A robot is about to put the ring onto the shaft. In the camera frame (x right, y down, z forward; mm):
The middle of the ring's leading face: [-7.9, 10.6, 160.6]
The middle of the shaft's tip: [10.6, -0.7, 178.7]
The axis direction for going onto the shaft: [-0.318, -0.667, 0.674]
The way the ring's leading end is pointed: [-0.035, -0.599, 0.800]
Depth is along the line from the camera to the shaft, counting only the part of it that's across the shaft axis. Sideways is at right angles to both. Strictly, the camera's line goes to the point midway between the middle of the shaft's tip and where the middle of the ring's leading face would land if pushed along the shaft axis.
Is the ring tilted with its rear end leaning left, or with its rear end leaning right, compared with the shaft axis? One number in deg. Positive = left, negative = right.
13
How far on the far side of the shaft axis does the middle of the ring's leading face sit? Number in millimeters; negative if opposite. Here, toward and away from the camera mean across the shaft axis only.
-12
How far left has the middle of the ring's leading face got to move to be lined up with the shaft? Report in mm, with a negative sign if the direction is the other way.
-22
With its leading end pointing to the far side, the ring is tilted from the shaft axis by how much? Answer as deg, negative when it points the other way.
13
